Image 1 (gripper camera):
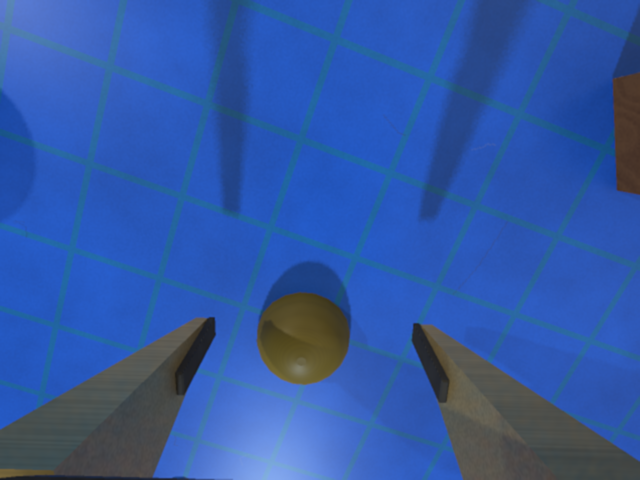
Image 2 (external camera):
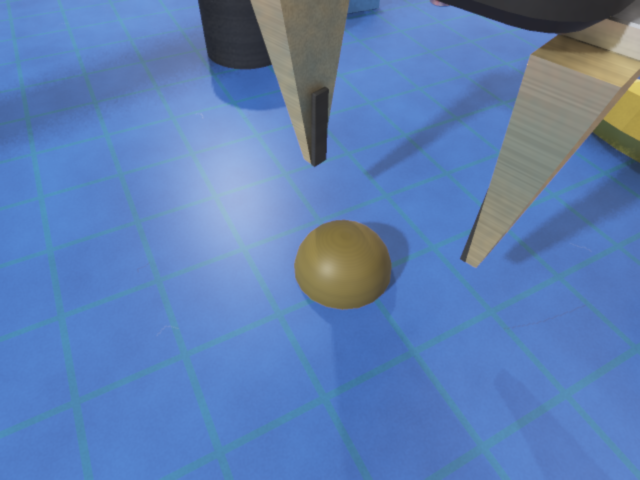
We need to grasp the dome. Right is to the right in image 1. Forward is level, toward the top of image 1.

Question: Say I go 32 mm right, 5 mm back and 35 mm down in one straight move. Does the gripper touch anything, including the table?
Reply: Yes
